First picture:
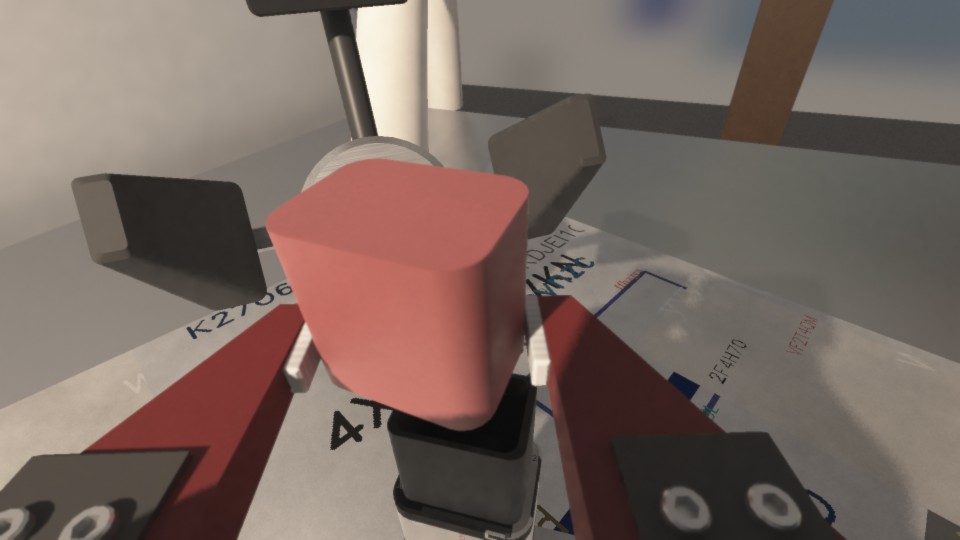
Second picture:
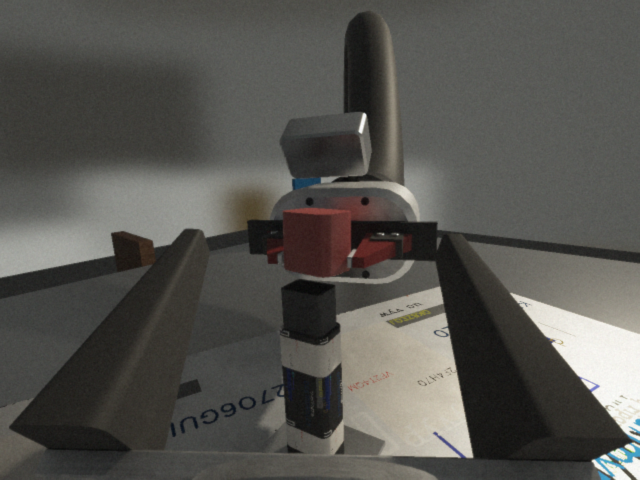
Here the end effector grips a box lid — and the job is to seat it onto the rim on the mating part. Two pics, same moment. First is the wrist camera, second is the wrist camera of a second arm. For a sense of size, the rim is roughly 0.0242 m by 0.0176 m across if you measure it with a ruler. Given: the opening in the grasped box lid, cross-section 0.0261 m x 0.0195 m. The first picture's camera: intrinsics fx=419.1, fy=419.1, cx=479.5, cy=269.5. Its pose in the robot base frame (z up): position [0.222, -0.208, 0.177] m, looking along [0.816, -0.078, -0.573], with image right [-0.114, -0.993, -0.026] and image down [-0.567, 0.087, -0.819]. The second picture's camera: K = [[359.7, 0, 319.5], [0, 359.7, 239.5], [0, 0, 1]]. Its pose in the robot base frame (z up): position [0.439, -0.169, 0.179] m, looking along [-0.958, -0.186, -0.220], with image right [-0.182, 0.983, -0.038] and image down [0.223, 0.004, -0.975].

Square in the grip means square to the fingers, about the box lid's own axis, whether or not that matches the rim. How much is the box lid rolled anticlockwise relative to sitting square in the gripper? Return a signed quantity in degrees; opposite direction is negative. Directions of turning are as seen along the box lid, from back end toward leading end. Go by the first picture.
-24
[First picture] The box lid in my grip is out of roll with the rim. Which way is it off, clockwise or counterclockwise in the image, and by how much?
Clockwise, by 9°.
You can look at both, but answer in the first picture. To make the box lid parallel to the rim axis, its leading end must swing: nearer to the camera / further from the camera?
Nearer
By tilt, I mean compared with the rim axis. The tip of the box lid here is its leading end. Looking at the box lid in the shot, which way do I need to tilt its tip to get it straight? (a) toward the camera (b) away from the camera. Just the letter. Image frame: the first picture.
a
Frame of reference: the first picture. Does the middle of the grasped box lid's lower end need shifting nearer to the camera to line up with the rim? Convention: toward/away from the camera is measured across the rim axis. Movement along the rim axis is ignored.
Yes
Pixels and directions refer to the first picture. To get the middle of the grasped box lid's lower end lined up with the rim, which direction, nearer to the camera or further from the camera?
Nearer
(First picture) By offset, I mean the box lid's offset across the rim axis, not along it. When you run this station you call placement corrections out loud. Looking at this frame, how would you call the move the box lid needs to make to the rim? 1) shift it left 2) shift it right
2
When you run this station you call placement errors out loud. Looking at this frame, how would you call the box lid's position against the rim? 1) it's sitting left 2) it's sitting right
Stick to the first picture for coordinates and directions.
1
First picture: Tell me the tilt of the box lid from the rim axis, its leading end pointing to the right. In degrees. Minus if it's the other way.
1
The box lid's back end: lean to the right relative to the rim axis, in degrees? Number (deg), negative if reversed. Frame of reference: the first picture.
-1
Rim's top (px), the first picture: [464, 403]
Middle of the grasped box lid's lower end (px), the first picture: [428, 353]
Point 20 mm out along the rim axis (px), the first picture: [458, 319]
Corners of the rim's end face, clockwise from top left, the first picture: [419, 356], [539, 377], [523, 464], [381, 432]
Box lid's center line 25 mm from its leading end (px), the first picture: [405, 227]
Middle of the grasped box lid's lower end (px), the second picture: [316, 268]
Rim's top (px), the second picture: [308, 286]
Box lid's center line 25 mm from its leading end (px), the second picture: [316, 218]
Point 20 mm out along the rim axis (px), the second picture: [306, 249]
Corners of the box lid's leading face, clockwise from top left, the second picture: [279, 268], [309, 260], [354, 269], [325, 279]
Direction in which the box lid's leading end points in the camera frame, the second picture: [0.01, 0.98, 0.18]
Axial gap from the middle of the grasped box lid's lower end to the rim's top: 10.6 mm
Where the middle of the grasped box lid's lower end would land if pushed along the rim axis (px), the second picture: [317, 289]
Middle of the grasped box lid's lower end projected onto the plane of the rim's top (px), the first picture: [434, 394]
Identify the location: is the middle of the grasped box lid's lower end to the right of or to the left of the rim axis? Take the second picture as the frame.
Right
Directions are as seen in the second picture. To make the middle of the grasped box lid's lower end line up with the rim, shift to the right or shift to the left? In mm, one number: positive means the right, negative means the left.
-4.7
